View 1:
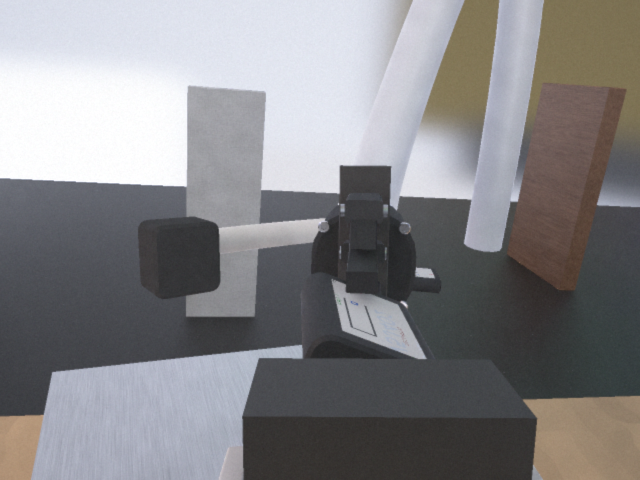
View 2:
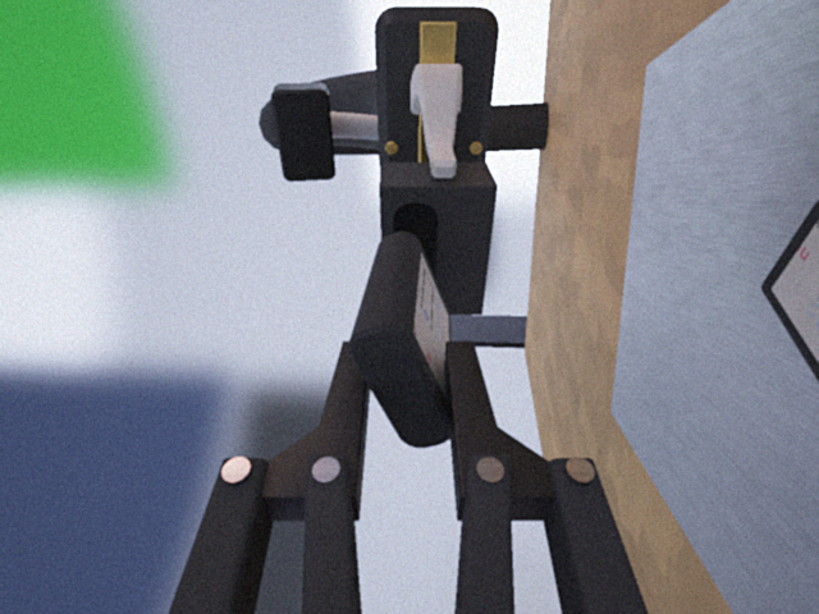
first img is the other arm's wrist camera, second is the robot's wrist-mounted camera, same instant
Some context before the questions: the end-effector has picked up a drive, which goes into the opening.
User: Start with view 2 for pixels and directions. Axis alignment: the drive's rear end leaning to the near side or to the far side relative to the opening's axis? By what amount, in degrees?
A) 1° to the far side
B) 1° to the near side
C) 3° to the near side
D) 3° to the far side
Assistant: C

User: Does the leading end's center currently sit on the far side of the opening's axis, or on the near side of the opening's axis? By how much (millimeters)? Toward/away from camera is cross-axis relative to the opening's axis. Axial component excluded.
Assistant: far side, 2.4 mm

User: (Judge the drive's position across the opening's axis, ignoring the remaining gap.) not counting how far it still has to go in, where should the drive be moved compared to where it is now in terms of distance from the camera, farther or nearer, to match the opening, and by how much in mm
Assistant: nearer, 2.4 mm

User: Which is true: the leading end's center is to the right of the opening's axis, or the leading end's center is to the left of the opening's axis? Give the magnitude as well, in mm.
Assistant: left, 0.1 mm

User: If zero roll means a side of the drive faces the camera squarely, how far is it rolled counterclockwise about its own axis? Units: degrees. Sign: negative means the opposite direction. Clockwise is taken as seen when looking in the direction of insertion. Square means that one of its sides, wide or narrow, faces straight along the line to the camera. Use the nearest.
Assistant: +27

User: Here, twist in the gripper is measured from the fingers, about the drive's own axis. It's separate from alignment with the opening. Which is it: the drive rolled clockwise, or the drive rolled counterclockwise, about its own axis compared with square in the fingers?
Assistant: counterclockwise

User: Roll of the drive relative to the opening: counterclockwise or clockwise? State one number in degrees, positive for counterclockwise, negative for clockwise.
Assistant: +22

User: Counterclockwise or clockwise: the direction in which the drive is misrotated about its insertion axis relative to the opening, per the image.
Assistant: counterclockwise

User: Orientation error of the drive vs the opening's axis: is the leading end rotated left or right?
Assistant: right

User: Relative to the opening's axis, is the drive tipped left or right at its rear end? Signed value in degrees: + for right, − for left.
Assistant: -4
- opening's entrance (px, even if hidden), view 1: (373, 407)
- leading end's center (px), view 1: (378, 380)
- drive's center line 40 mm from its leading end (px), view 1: (357, 314)
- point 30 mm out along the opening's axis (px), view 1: (361, 351)
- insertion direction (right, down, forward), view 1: [0.00, 0.18, -0.98]
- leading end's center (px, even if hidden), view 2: (415, 284)
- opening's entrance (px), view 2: (415, 257)
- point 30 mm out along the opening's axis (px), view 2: (416, 310)
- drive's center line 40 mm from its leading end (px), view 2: (406, 370)
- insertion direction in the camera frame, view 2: [0.00, -0.58, 0.81]
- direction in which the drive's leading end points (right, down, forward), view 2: [0.07, -0.54, 0.84]
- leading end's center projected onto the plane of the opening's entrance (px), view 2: (415, 263)
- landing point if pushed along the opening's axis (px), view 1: (384, 407)

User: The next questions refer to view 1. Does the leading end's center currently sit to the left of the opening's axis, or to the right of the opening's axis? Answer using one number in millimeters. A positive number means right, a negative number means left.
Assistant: +2.3

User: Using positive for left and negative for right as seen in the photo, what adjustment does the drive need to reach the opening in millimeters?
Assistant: +2.3 mm
